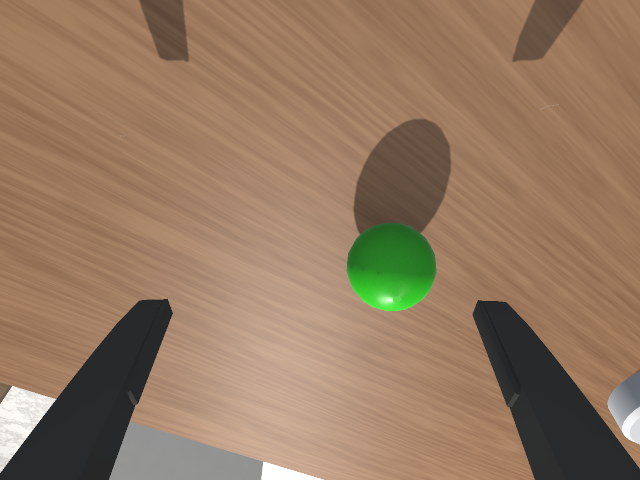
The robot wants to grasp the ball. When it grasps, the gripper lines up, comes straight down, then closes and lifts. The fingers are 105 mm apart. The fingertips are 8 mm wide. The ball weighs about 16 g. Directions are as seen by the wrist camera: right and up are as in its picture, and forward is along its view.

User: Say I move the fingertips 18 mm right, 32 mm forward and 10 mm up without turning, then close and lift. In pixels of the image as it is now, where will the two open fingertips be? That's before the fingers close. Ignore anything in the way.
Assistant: (241, 270) and (486, 271)

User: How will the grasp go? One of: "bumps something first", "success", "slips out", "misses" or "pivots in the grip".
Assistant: success
